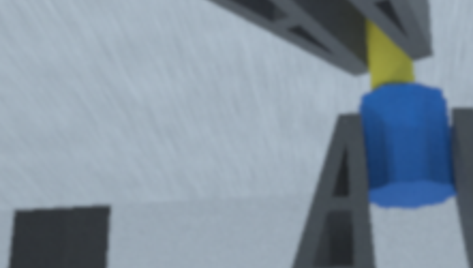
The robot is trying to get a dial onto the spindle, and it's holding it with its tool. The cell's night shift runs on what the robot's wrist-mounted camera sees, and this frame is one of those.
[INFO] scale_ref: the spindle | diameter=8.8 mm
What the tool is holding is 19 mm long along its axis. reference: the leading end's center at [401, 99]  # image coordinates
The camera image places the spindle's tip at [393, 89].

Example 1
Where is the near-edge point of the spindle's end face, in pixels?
[392, 80]
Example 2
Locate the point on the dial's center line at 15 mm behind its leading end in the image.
[408, 174]
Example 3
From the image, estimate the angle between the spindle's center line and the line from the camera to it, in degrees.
67°
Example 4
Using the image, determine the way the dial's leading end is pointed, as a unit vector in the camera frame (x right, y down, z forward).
[-0.03, -0.89, 0.46]
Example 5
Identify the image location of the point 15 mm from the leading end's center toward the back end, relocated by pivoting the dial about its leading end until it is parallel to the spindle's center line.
[408, 174]
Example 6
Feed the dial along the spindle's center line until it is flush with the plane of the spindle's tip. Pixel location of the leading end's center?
[400, 87]
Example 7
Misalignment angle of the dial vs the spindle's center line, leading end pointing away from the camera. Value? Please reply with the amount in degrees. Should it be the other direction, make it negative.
0
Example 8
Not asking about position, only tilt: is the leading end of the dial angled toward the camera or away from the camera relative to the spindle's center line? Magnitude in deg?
0°
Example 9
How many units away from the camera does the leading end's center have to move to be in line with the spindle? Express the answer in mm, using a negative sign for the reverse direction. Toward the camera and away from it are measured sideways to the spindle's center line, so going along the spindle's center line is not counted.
1
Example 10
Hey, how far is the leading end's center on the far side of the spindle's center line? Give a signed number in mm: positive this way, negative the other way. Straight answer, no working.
-1
